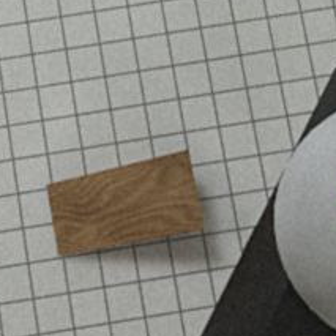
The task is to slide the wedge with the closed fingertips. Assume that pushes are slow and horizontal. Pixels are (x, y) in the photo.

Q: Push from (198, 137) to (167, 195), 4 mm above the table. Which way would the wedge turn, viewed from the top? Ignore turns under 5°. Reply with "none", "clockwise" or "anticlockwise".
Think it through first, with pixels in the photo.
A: In the photo, it goes mostly down.
The center of mass is at (139, 202).
The push's line passes right of the center of mass.
Pushing down, right of the center of mass, turns it clockwise.
Answer: clockwise
